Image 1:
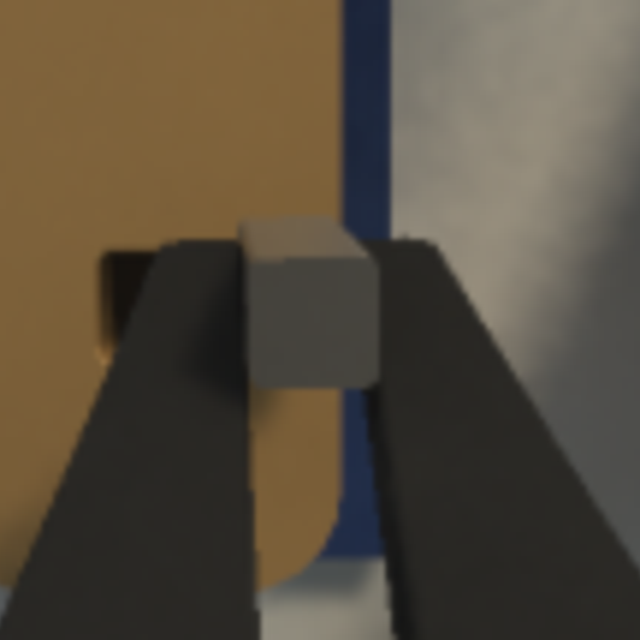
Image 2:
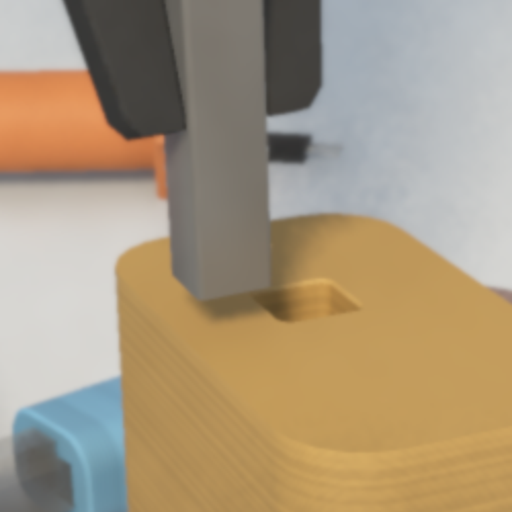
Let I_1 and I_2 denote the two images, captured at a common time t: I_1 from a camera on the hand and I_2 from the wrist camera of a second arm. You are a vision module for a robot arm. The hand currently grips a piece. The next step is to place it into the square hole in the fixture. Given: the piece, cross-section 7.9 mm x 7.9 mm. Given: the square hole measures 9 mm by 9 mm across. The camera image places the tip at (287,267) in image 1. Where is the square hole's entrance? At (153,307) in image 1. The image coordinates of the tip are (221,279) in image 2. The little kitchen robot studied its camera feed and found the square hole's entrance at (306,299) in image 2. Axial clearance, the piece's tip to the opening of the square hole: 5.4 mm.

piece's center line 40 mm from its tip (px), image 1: (312,319)
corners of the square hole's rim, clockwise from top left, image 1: (97,251), (208,251), (209,362), (98,362)
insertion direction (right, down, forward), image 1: [0.05, -0.09, 0.99]
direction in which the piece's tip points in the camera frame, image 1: [0.02, -0.08, 1.00]
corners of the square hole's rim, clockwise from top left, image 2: (248,291), (327,278), (364,308), (284,322)
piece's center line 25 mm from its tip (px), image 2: (209,23)
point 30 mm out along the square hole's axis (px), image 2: (306,4)
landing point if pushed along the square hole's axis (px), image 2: (222,330)
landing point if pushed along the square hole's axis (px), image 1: (287,260)
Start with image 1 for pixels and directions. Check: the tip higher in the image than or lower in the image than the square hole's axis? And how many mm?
higher, 3.8 mm
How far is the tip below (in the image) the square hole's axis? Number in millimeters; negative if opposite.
-3.8
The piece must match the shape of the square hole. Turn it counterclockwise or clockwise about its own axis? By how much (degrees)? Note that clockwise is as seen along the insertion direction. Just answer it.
0.0°
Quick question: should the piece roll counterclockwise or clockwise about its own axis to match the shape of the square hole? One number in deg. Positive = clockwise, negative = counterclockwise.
0.0
